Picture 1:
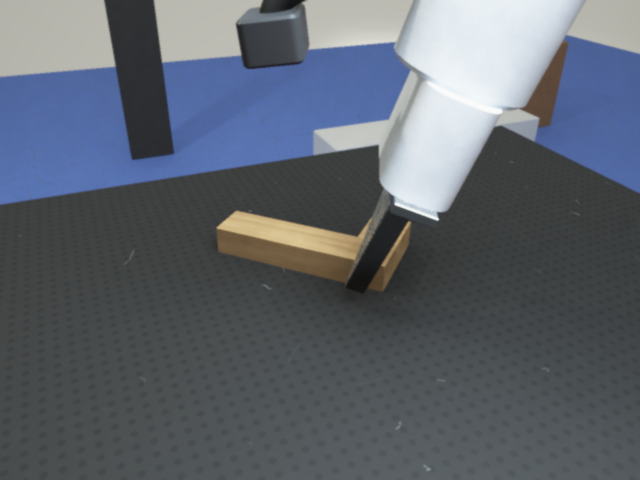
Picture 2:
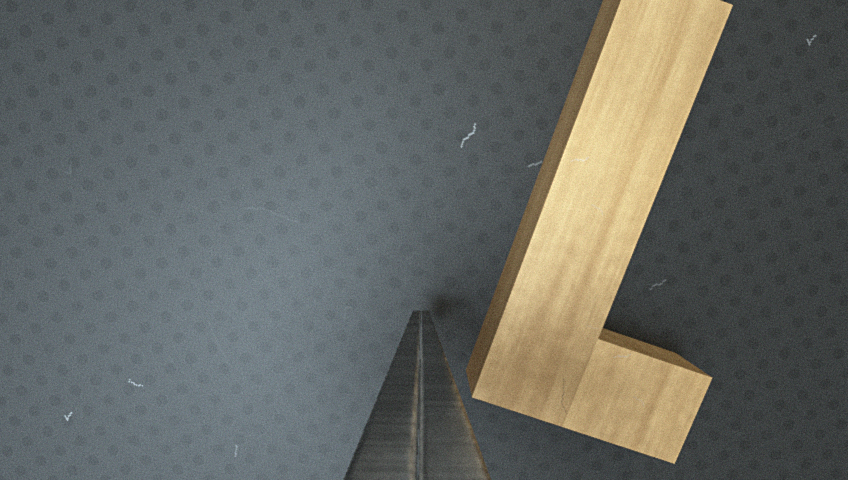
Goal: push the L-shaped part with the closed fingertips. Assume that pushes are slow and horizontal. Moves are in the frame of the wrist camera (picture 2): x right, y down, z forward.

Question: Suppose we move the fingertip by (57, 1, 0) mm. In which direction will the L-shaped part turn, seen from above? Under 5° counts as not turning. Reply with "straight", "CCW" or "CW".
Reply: CCW
